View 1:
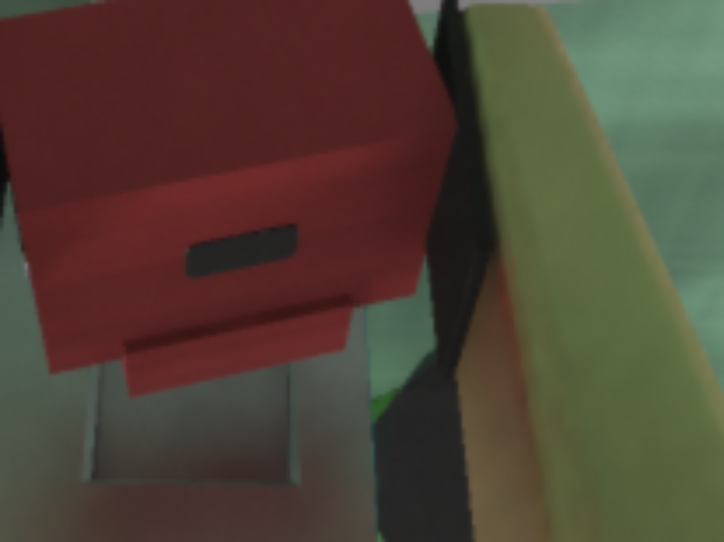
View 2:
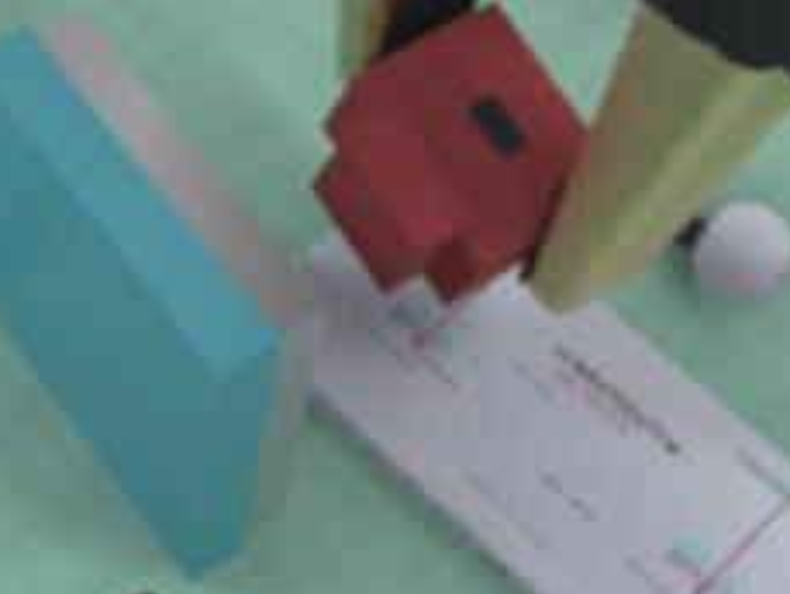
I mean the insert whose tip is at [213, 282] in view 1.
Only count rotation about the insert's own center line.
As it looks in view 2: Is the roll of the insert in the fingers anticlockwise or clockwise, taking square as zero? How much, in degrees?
Clockwise, 14 degrees
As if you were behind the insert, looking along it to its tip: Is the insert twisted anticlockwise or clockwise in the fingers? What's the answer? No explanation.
Anticlockwise
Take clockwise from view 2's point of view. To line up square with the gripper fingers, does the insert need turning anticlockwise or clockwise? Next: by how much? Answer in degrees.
Anticlockwise, 14 degrees
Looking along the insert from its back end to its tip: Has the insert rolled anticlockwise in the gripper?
Yes
